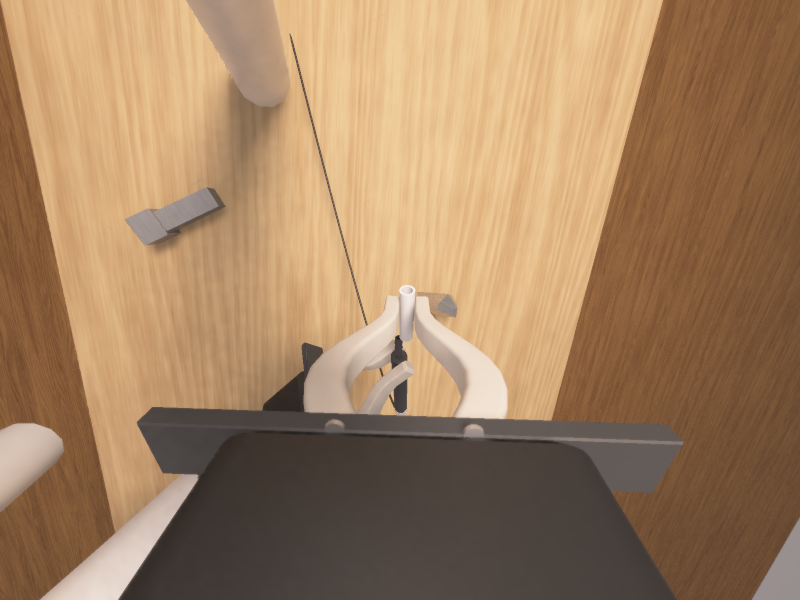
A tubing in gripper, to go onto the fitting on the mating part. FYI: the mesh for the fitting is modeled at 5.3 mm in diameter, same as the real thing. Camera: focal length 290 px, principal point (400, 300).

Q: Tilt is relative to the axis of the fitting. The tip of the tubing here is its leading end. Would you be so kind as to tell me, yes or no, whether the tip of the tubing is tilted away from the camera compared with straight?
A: No

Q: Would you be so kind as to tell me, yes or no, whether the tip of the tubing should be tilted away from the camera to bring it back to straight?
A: Yes

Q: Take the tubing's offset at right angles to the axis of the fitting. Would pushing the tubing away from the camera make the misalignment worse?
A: No

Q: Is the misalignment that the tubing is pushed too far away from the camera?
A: No

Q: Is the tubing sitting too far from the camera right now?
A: No

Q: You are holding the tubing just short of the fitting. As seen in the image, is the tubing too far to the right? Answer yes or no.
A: Yes

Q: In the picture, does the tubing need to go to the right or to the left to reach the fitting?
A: It needs to go to the left.
